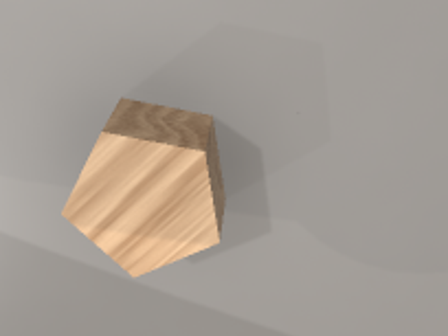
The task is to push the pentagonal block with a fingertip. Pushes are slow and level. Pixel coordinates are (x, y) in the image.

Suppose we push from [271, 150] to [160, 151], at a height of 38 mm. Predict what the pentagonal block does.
It slides, and turns counterclockwise by about 25° (seen from above).
